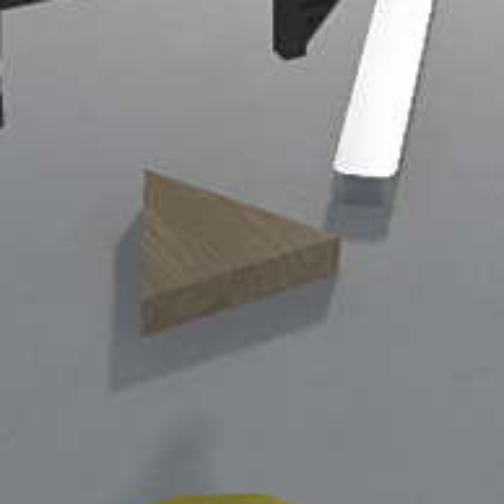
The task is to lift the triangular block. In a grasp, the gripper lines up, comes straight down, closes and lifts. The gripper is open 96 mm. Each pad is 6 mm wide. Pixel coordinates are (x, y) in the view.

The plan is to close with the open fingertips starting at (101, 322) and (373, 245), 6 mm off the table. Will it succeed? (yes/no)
yes
